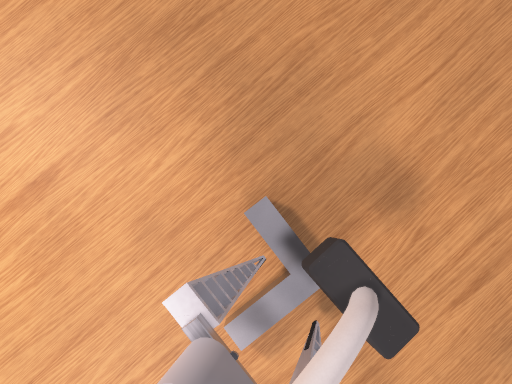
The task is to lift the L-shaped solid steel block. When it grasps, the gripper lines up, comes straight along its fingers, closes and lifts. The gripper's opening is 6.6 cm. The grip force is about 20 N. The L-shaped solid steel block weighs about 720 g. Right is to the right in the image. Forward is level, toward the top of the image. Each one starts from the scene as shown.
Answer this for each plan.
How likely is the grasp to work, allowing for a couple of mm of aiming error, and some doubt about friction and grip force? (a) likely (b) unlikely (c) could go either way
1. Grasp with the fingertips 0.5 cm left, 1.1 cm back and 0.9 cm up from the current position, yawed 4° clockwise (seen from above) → b
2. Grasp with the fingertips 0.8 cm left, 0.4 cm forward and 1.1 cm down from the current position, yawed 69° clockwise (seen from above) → b
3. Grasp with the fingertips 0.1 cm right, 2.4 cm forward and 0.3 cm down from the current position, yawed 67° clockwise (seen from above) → b
